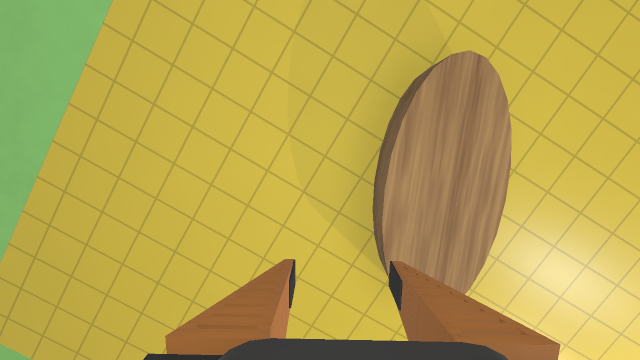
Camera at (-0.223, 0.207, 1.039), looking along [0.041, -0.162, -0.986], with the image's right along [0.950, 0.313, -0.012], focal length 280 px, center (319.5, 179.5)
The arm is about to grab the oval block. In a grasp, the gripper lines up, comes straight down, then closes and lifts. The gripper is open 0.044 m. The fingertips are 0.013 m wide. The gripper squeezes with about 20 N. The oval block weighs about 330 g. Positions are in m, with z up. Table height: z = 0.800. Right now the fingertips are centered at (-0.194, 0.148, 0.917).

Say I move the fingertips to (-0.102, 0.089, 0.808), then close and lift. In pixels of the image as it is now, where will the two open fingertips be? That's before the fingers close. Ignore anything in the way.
(385, 300) and (433, 301)

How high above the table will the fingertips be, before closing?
0.008 m

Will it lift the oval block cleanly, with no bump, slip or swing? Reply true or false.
false
